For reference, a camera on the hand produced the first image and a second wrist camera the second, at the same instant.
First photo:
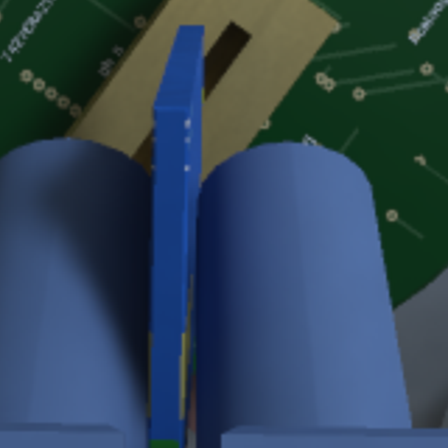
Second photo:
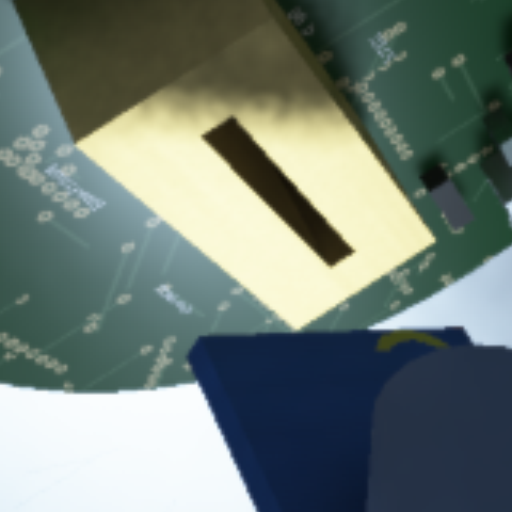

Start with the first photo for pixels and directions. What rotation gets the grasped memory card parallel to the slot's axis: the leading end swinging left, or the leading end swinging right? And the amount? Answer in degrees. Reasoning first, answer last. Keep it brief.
Leading end at (189, 160)
30 mm back along its center line: (169, 299)
If it were straight, that would be at (191, 285)
The difference has a component of 22.6 px left
At about 16.9 px/mm, that's 22.6 / 16.9 = 1.3 mm
Its tail end leans asin(1.3 / 30) = 2° that way, so its leading end points right
Answer: left, 2°
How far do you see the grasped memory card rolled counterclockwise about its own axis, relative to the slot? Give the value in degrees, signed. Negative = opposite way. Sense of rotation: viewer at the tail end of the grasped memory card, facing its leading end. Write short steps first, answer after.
Across its leading end, its midline runs from (177, 159) to (201, 160)
Matched to the slot, that would run from (179, 153) to (198, 167)
So it's rolled about 35° counterclockwise
Answer: 35
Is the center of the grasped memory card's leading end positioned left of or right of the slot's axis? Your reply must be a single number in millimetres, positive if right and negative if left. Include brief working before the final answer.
Leading end at (189, 160), slot at (169, 128)
Gap along the axis ≈ 11.6 mm
Pushed straight in, it lands at (188, 131)
Its miss has a component of 19.6 px right
Scale that way ≈ 10.11 px/mm
Offset = 19.6 / 10.11 = 1.9 mm
Answer: 1.9
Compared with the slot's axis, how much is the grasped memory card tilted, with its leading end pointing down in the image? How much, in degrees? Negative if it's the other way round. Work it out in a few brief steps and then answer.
Leading end at (189, 160)
30 mm back along its center line: (169, 299)
If it were straight, that would be at (191, 285)
The difference has a component of 14.3 px down in the image
At about 16.66 px/mm, that's 14.3 / 16.66 = 0.9 mm
Its tail end leans asin(0.9 / 30) = 2° that way, so its leading end points up in the image
Answer: -2
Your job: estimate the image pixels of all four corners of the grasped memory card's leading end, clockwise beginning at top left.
(179, 24), (203, 24), (198, 293), (174, 292)
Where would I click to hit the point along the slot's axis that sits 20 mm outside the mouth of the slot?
(165, 182)
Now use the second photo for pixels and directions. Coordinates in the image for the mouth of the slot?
(287, 201)
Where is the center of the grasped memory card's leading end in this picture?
(336, 338)
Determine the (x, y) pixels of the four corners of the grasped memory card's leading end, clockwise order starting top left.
(198, 333), (462, 324), (448, 342), (184, 354)
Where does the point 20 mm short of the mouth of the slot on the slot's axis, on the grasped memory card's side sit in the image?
(405, 418)
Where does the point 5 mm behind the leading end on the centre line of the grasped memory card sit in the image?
(366, 393)
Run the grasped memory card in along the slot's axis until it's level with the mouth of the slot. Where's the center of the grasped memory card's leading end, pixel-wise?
(272, 218)
